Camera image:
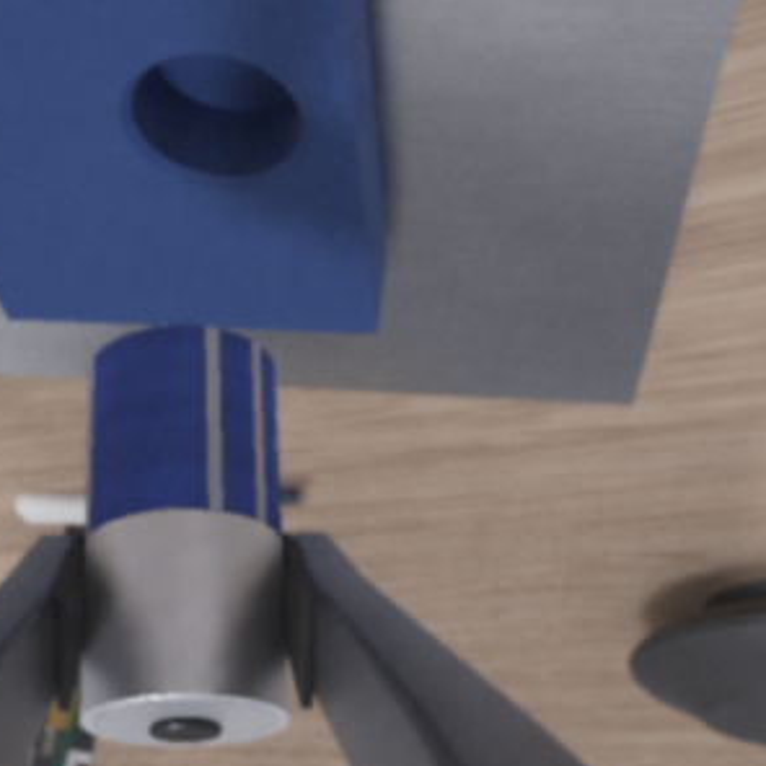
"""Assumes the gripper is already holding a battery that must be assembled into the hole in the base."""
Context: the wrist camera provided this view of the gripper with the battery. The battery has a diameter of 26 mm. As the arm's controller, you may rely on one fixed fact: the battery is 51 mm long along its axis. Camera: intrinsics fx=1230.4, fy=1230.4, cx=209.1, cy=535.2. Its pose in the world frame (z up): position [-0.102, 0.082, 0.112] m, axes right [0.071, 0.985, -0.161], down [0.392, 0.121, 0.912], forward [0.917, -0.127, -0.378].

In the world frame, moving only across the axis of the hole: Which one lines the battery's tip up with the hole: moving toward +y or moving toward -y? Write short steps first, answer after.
Move to the right ≈ -2.4 mm, along [0.20, 0.98, 0.00]
Move away from the viewer ≈ 2.0 mm, along [0.98, -0.20, 0.00]
y: -2.4 × 0.98 + 2.0 × -0.2 = -2.8 mm
So: -y

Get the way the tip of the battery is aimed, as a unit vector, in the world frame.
[-0.02, -0.18, -0.98]

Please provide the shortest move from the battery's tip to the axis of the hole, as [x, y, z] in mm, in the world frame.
[1.5, -2.7, 0.0]

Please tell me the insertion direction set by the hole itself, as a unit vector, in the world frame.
[0.00, 0.00, -1.00]

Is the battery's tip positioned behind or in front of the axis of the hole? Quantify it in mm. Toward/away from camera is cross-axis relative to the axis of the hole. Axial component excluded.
in front, 2.0 mm

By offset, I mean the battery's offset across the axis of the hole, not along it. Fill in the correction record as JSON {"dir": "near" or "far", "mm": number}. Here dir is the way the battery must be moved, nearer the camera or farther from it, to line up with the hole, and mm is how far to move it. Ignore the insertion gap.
{"dir": "far", "mm": 2.0}

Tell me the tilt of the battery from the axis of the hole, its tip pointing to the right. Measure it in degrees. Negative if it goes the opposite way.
-10

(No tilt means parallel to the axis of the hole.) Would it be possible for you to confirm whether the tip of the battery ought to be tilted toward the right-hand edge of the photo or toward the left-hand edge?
It ought to be tilted toward the right-hand edge.
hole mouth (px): (214, 126)
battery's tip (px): (182, 372)
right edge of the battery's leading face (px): (273, 376)
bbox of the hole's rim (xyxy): [129, 61, 301, 183]
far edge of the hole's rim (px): (204, 181)
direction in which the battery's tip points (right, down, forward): [-0.02, -0.93, 0.38]
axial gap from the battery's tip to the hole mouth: 44.6 mm
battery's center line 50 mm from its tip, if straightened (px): (114, 719)
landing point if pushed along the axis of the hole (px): (231, 121)
